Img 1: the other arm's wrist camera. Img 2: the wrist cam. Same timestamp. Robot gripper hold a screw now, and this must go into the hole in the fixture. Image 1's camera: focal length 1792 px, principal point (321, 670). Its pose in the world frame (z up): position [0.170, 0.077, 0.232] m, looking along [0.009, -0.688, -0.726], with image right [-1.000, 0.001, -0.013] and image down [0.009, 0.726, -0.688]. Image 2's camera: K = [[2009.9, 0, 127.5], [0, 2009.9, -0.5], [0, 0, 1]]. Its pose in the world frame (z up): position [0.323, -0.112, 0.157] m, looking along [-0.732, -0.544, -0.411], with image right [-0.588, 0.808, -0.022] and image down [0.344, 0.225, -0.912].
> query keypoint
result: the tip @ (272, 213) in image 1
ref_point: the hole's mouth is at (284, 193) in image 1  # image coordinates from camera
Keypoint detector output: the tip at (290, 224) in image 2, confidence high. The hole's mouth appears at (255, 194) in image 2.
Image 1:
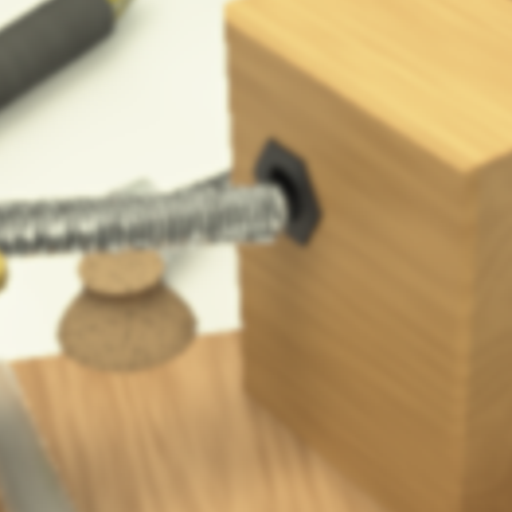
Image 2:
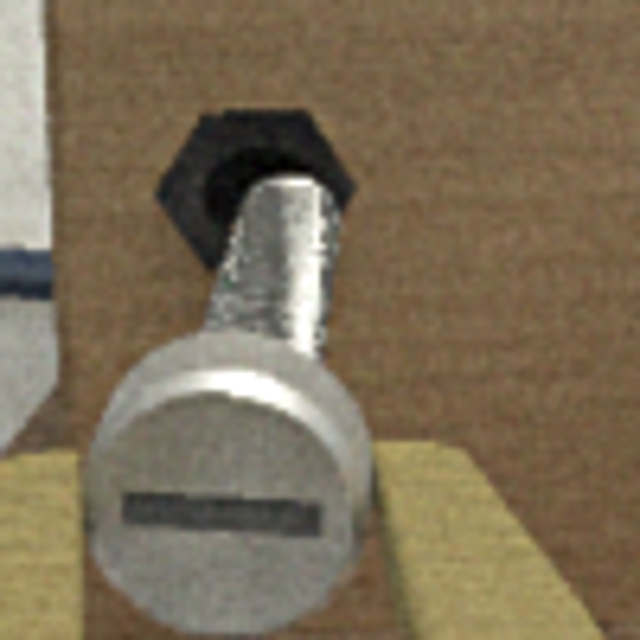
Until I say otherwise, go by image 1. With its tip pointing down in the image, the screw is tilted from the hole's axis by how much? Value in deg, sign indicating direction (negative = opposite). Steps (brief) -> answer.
Tip at (272, 213)
50 mm back along its center line: (5, 230)
If it were straight, that would be at (29, 317)
The difference has a component of 89.6 px up in the image
At about 6.29 px/mm, that's 89.6 / 6.29 = 14.2 mm
Its tail end leans asin(14.2 / 50) = 16° that way, so its tip points down in the image
So: 16

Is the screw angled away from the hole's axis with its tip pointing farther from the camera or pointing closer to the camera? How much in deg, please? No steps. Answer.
farther, 1°
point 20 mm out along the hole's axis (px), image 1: (192, 232)
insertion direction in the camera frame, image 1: [0.79, -0.45, 0.41]
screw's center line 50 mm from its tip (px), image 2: (241, 429)
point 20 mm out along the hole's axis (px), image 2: (274, 306)
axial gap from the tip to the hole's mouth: 4.7 mm
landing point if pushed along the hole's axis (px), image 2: (285, 199)
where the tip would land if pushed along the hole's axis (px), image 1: (294, 204)

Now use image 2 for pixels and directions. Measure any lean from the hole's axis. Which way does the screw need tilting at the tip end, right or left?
Left

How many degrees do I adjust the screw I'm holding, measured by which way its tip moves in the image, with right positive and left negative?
-7°
